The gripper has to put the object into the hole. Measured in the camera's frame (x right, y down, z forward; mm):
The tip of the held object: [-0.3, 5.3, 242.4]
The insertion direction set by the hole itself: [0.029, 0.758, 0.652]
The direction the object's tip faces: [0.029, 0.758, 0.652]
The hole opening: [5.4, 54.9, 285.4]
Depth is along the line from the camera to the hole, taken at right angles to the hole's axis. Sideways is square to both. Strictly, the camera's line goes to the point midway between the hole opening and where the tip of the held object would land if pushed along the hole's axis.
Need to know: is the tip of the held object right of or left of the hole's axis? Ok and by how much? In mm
left, 3.8 mm
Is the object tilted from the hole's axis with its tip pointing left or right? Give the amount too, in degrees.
0 degrees
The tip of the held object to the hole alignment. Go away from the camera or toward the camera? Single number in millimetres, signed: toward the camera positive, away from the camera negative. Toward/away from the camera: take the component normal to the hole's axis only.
-0.1
